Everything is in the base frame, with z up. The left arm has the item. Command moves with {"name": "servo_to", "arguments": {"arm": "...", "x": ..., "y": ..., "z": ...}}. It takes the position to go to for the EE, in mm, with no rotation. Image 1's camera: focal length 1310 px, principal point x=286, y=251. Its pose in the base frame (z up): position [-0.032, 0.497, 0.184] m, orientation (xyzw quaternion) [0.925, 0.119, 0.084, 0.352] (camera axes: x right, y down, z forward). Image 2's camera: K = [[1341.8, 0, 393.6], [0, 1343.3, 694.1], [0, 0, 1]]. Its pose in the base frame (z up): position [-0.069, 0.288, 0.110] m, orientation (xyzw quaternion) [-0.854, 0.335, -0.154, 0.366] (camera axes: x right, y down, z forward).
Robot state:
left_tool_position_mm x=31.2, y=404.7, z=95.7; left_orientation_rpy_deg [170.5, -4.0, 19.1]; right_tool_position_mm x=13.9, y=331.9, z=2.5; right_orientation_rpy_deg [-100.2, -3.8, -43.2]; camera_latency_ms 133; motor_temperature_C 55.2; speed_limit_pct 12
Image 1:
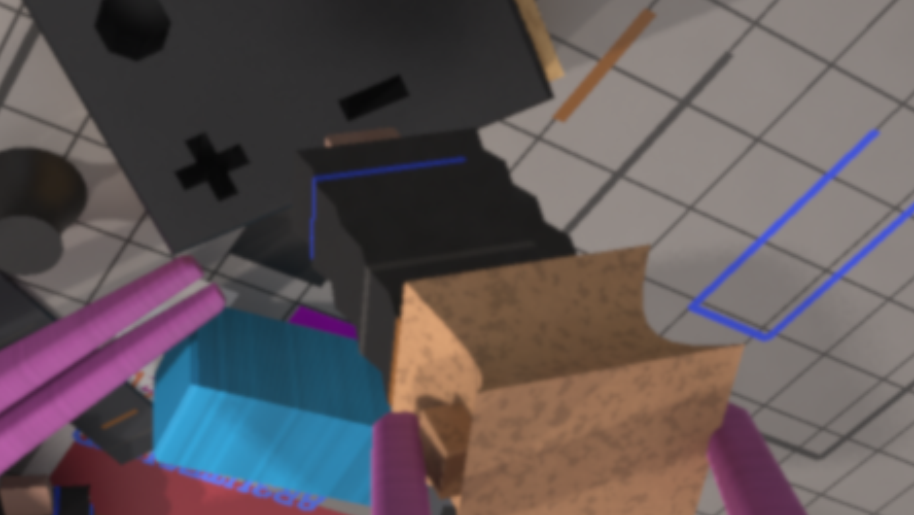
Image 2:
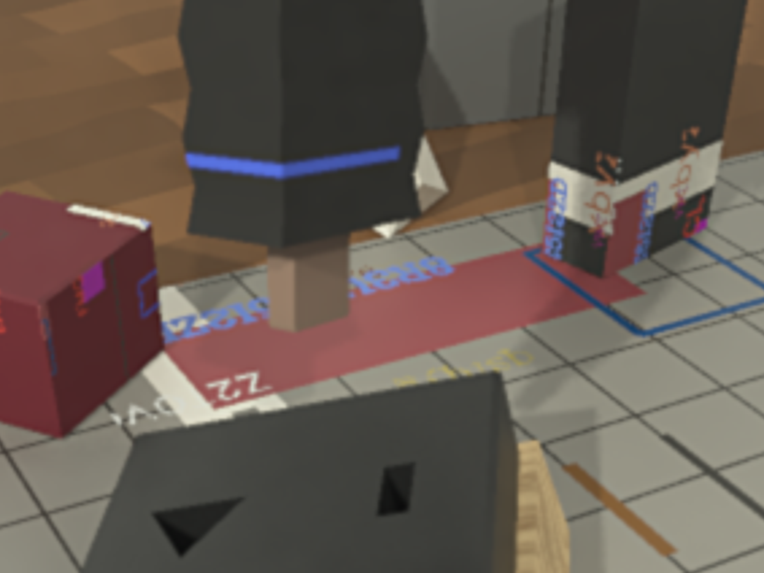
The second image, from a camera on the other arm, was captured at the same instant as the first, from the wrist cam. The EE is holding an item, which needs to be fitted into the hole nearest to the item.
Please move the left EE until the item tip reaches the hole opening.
{"name": "servo_to", "arguments": {"arm": "left", "x": 38.6, "y": 397.9, "z": 73.4}}
